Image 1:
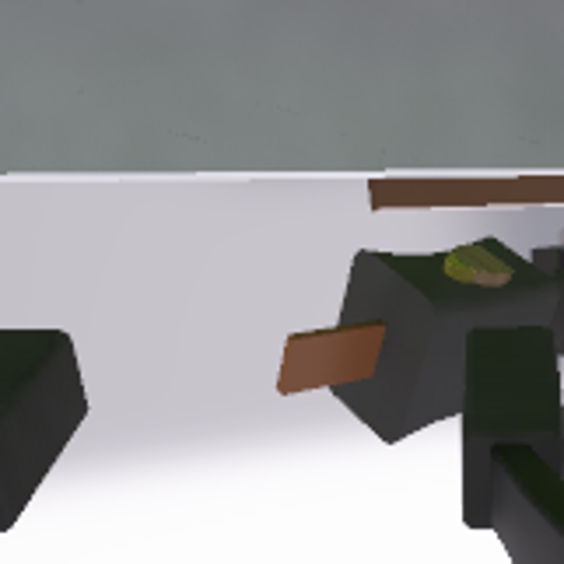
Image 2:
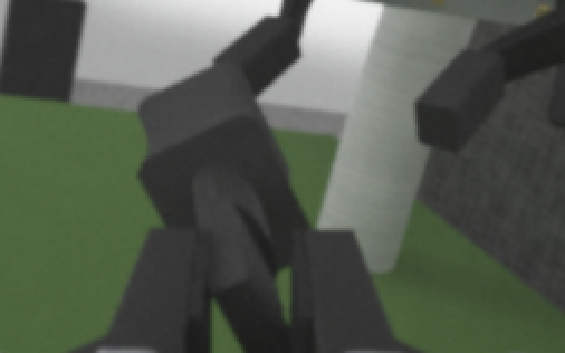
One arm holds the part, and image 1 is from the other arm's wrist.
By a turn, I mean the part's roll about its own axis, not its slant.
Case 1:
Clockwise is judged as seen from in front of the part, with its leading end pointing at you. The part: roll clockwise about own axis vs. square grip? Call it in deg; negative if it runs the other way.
25
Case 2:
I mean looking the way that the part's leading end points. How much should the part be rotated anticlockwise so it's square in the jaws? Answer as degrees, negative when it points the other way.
-25
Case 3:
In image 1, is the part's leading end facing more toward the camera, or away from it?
toward
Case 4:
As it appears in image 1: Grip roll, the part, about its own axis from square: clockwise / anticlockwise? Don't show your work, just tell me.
clockwise
